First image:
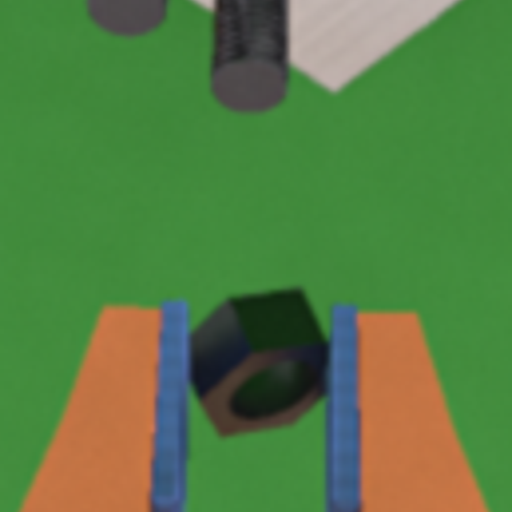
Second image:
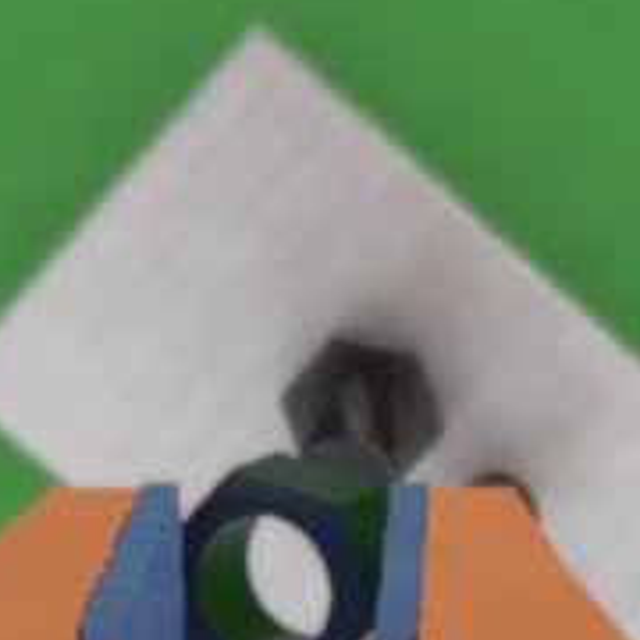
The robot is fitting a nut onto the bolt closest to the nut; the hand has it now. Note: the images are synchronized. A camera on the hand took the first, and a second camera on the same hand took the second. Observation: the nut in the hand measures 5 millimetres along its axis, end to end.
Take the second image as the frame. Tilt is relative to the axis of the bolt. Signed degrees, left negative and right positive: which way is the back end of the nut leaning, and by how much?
-21°

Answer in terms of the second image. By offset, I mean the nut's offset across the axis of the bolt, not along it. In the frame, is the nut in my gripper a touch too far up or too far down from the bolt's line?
up

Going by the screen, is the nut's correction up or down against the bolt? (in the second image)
The correction is down on the screen.
